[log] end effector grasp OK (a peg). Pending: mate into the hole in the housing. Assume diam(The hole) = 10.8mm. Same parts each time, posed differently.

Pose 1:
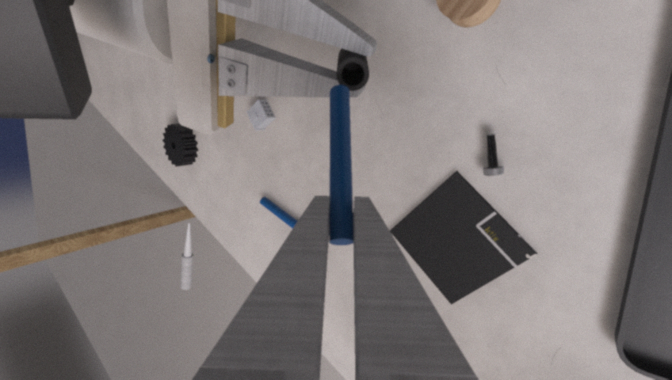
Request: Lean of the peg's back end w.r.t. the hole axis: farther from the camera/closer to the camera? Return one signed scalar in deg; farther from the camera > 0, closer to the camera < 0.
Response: 28
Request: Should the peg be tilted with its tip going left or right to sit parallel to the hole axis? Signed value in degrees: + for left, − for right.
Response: -2
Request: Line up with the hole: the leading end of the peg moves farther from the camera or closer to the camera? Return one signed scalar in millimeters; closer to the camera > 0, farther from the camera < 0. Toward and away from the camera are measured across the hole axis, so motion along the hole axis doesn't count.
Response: 4
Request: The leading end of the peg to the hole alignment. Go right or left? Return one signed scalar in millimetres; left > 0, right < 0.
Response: -6
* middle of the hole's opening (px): [352, 74]

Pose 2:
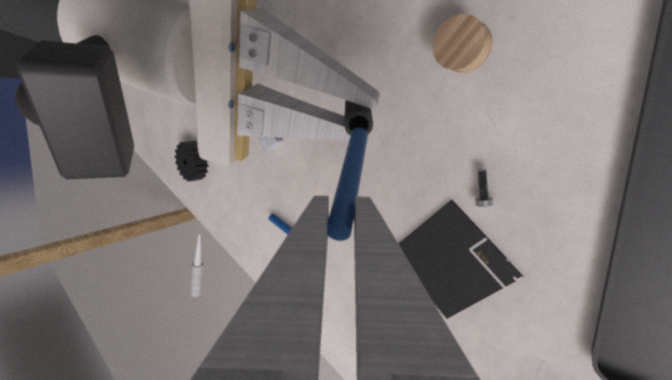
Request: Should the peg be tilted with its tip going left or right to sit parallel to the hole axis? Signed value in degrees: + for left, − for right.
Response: 7
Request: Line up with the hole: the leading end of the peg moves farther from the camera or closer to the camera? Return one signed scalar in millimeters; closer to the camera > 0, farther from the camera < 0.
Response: 1
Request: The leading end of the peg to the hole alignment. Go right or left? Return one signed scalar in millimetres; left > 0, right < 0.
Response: 0
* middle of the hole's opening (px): [358, 125]

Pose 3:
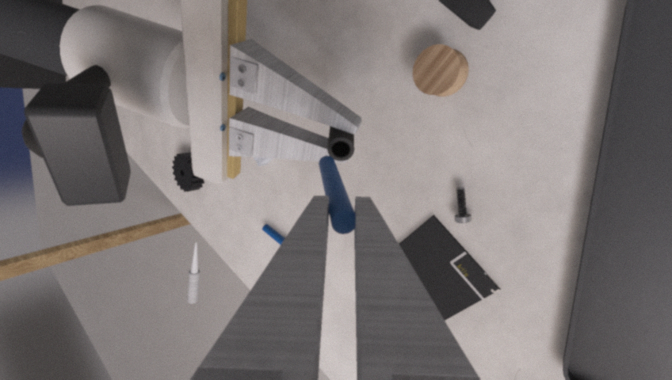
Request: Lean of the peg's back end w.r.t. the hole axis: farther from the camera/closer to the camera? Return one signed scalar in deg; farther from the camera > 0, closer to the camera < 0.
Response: -16
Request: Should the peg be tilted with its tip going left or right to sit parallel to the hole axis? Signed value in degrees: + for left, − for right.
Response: -7
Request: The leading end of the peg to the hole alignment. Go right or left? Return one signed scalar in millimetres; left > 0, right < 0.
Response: -7
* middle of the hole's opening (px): [340, 149]

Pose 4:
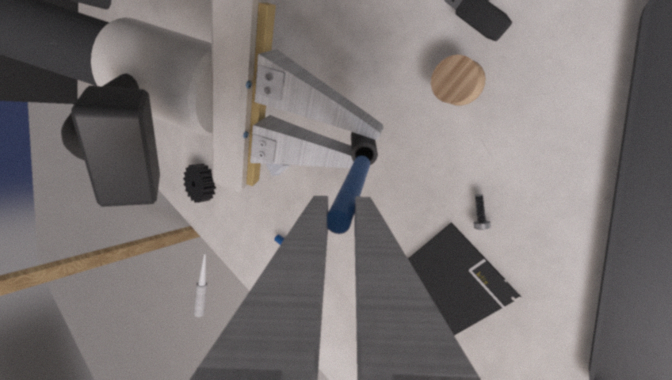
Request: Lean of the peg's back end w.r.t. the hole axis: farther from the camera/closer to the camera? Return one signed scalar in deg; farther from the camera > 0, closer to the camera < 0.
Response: -14
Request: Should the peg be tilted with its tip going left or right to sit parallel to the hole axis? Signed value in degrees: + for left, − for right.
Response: 8
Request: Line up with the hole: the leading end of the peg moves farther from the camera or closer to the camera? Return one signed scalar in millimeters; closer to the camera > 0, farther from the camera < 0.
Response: -4
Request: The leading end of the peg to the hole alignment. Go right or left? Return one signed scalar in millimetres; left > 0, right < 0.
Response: -2
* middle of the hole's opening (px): [364, 155]

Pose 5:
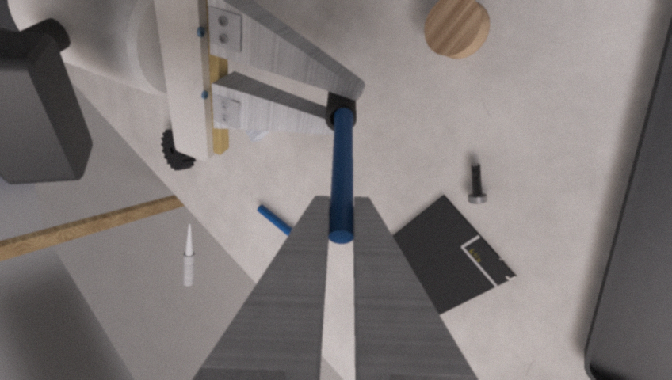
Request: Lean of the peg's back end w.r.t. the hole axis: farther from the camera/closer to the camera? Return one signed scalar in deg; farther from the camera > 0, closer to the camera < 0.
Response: 9
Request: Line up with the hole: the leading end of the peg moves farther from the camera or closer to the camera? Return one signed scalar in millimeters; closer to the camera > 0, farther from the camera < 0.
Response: -2
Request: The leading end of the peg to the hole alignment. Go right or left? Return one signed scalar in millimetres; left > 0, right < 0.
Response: 1
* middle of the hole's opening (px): [340, 119]

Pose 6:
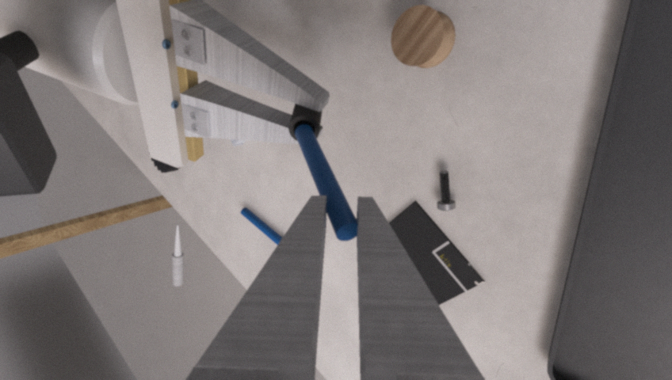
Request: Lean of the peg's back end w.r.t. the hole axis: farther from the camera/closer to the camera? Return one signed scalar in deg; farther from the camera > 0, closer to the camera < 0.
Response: -5
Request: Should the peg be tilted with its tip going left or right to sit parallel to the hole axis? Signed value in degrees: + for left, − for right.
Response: -18
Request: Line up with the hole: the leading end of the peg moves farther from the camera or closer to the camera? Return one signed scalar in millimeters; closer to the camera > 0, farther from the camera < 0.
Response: 1
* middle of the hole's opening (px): [304, 129]

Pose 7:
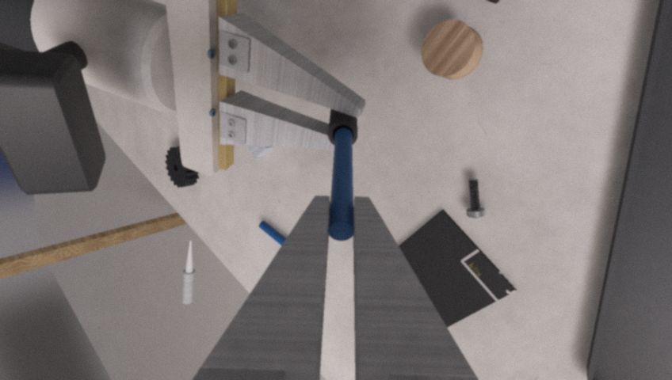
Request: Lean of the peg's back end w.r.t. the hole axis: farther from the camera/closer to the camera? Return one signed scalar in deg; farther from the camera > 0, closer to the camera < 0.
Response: 0
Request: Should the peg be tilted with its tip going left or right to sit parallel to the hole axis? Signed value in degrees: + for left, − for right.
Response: 0
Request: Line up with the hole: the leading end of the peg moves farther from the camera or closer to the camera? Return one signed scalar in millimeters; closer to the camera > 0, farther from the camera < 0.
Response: 0
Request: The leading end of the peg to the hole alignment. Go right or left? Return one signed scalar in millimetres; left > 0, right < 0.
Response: 0
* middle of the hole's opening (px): [342, 134]

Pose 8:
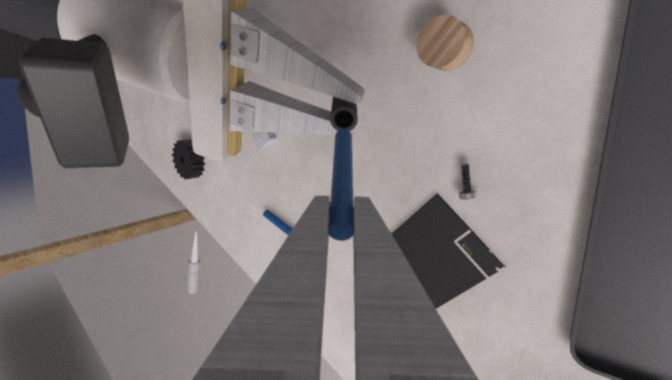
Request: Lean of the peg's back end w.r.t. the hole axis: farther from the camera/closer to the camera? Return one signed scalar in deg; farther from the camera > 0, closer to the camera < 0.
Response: 0
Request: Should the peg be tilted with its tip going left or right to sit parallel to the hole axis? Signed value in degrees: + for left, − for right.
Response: 0
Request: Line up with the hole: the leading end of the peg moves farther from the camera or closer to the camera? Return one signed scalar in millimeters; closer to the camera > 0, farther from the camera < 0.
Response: 0
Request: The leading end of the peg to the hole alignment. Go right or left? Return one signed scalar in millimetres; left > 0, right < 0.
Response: 0
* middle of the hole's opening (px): [343, 119]
